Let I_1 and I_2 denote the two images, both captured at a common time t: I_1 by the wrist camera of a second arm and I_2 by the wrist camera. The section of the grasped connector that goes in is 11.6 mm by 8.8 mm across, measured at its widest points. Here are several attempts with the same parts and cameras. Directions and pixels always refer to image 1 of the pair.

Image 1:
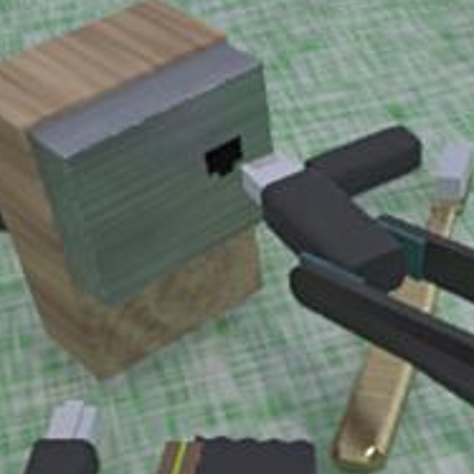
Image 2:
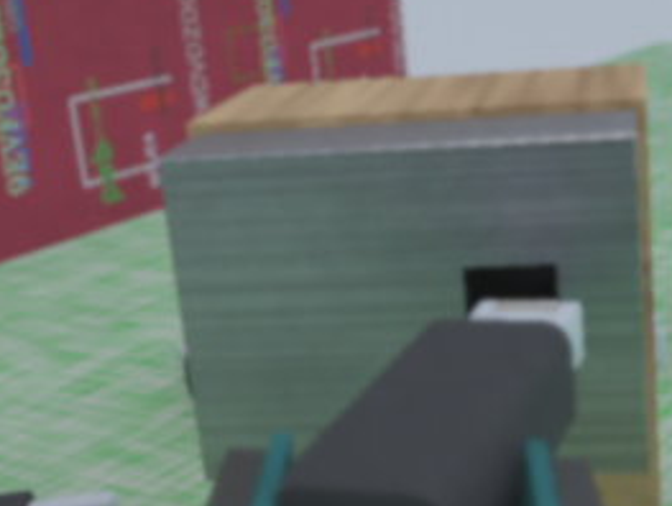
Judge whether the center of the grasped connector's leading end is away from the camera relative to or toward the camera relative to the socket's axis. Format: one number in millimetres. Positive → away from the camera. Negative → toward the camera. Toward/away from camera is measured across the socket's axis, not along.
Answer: 3.2
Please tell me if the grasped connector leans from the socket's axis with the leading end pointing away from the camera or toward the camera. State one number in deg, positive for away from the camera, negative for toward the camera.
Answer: 7
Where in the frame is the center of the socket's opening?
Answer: (224, 155)
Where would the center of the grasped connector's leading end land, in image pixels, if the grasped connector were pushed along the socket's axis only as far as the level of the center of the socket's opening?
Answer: (235, 153)
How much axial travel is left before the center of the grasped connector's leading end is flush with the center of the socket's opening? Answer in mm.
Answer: 11.1 mm

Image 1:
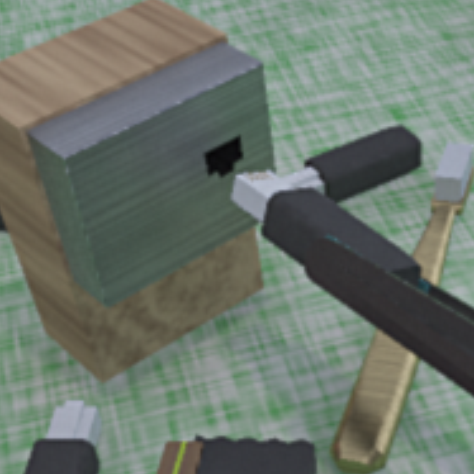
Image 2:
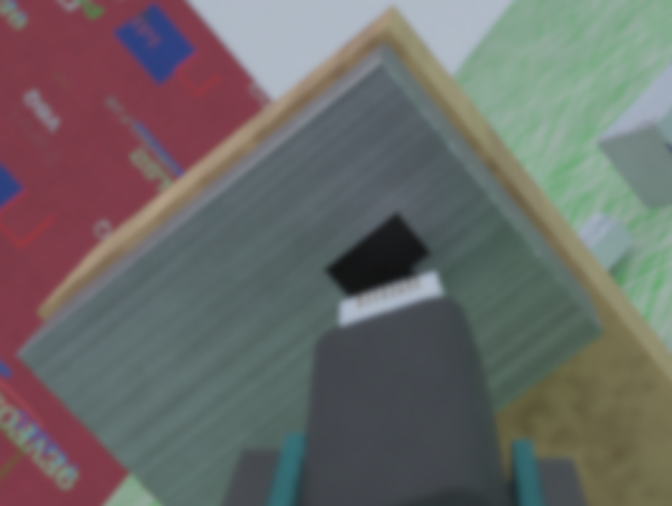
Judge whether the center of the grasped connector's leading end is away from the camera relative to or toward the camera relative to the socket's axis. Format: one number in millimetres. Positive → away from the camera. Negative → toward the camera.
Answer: 3.2
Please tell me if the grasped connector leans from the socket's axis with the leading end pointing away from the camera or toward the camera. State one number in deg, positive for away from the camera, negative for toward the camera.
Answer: -3
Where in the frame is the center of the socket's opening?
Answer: (224, 155)
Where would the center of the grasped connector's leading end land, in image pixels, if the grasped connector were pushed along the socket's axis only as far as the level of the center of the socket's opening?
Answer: (226, 169)
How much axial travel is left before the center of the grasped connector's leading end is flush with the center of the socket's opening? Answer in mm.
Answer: 10.1 mm
